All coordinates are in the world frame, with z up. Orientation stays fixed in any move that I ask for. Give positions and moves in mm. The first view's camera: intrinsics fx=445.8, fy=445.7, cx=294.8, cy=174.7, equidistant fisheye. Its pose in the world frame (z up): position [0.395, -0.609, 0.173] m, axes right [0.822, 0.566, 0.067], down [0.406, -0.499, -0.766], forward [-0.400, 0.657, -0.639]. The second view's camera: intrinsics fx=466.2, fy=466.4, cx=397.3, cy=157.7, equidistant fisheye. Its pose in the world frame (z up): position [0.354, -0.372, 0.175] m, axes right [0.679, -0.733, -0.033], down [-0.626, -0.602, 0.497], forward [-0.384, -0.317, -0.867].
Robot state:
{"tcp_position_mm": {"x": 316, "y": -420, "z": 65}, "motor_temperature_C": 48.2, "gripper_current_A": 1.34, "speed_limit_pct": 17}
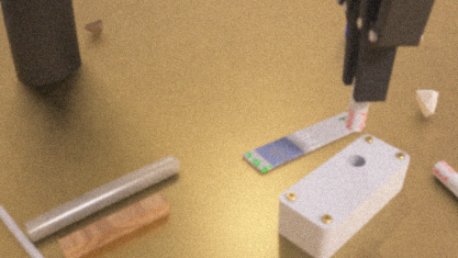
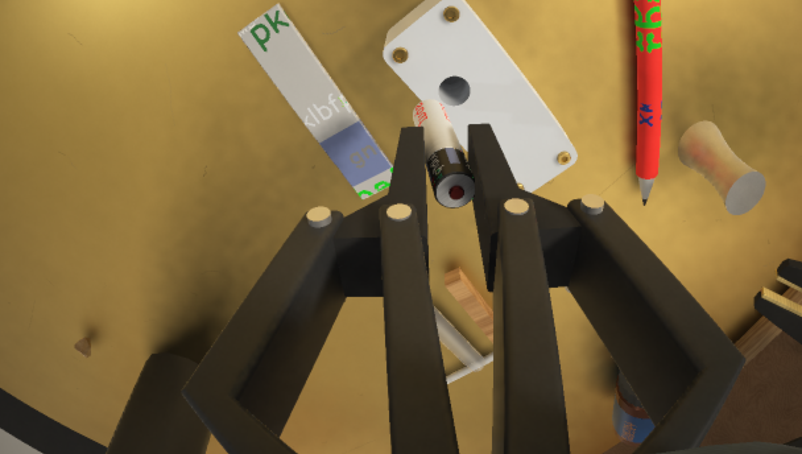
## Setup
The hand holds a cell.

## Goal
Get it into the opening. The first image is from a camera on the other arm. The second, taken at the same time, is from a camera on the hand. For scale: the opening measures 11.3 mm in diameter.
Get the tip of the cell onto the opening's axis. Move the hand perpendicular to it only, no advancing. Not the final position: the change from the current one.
{"x": 7, "y": -6, "z": 0}

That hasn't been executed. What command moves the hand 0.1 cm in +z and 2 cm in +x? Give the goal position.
{"x": 336, "y": -420, "z": 66}
